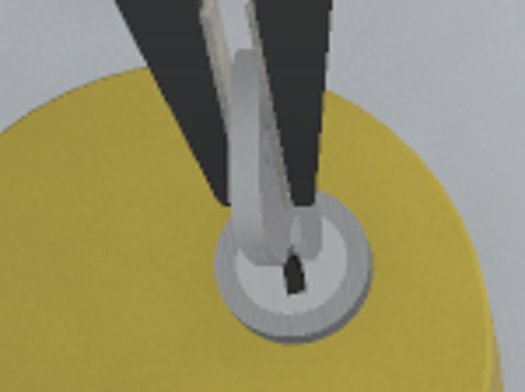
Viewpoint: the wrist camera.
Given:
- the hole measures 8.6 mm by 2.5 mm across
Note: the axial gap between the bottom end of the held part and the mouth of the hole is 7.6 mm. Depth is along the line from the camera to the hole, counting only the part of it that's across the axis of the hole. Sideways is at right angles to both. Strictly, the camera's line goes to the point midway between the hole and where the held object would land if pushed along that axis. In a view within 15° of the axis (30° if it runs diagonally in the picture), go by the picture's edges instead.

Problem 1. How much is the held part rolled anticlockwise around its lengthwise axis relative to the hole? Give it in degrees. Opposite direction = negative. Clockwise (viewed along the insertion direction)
-10.8
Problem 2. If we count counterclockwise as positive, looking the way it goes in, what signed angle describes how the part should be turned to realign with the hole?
10.8°
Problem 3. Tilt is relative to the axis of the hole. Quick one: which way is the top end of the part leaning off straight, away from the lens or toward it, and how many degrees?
Toward the lens, 5.5°
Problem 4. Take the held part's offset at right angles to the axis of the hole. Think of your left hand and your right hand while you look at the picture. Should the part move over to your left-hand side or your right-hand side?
It should move over to the left-hand side.
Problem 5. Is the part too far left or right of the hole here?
right
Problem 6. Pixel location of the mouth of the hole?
(291, 260)
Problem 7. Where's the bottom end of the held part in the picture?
(314, 240)
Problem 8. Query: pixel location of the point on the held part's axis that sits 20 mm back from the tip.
(289, 201)
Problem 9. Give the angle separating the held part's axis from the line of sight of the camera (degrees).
14.5 deg
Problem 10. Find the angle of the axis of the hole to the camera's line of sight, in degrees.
19.7 deg
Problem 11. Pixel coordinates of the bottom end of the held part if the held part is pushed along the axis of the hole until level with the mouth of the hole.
(324, 258)
